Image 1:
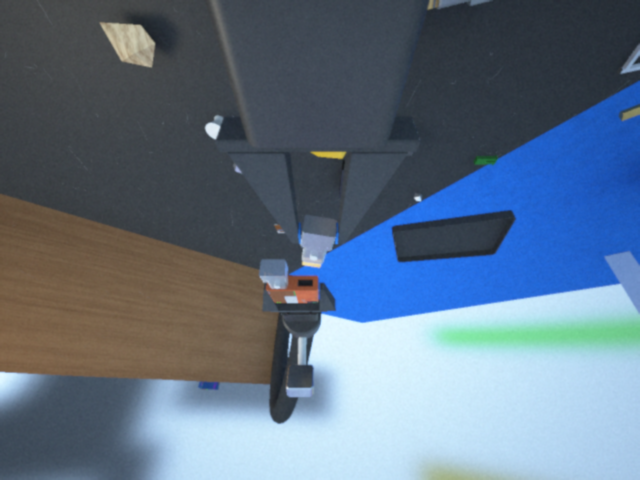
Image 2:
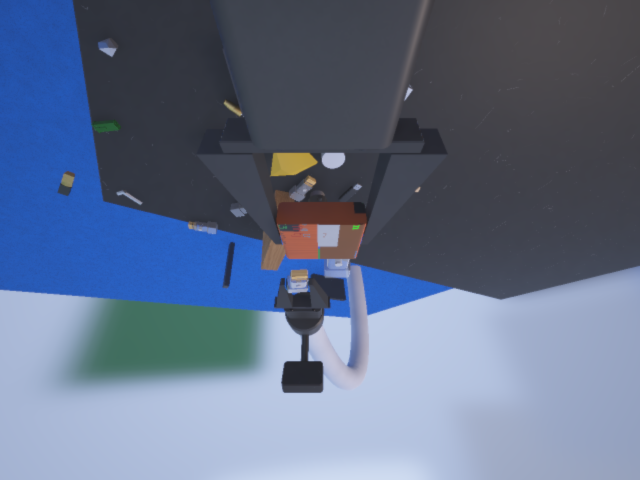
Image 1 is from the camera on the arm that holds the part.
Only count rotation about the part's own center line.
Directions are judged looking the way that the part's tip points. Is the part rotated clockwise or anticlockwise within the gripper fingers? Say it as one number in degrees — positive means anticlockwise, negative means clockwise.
-6
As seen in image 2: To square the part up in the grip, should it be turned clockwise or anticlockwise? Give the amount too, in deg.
6° clockwise
